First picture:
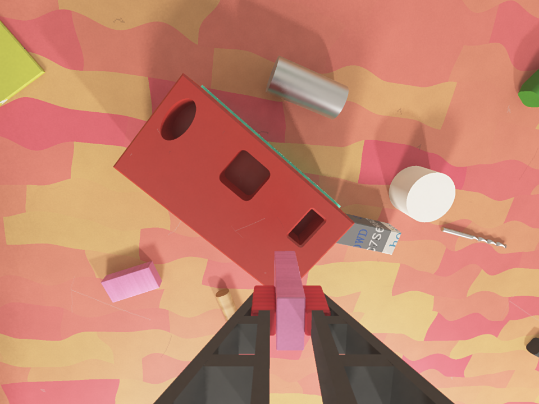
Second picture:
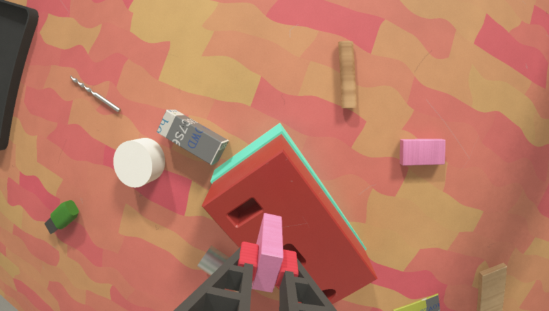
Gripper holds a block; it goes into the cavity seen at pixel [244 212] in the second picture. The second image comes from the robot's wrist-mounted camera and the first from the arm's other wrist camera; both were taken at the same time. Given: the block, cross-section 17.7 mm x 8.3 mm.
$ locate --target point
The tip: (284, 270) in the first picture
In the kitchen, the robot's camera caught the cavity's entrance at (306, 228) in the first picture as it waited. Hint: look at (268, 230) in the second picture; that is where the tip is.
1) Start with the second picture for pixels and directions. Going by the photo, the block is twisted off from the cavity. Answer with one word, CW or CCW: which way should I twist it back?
CW

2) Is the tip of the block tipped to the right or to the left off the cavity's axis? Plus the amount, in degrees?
0.2° right

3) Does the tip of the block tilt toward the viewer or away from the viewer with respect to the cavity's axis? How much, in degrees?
0.8° away

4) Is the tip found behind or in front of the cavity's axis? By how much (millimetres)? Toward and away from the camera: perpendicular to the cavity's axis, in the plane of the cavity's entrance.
7.4 mm in front

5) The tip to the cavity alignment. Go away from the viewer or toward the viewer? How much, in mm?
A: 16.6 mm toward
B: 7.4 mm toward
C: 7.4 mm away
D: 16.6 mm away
C
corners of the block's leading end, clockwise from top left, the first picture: (274, 250), (295, 250), (294, 290), (274, 290)
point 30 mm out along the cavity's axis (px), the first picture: (315, 251)
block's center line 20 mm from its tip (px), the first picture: (287, 299)
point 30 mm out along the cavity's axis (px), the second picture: (239, 241)
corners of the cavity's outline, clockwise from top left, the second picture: (226, 215), (252, 198), (262, 210), (236, 226)
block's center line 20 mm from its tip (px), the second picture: (267, 254)
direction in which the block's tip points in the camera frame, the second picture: [0.00, -0.29, 0.96]
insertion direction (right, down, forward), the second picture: [0.00, -0.30, 0.95]
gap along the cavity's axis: 29.5 mm
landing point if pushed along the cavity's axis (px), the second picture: (269, 203)
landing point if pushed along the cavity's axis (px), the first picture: (281, 244)
